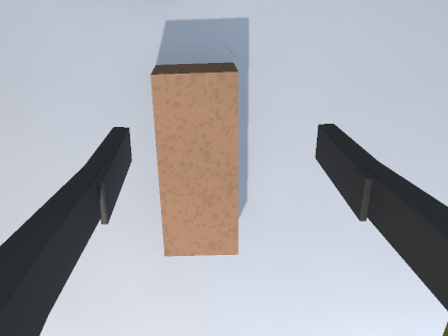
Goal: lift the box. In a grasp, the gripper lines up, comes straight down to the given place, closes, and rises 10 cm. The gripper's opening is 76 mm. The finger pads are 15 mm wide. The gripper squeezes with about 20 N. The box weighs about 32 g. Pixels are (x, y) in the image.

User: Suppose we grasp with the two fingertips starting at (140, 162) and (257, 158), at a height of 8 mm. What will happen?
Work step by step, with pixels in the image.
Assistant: Way in: clear.
The fingers overlap it by 14 mm from their tips.
Width at the pads: 47 mm
Once gripped, the pads press on it head-on.
Weight: about 32 g
Center of mass: (198, 162), 1 mm horizontally from the middle of where it's gripped
The pads can hold that.
Answer: It's held firmly, and lifts cleanly.
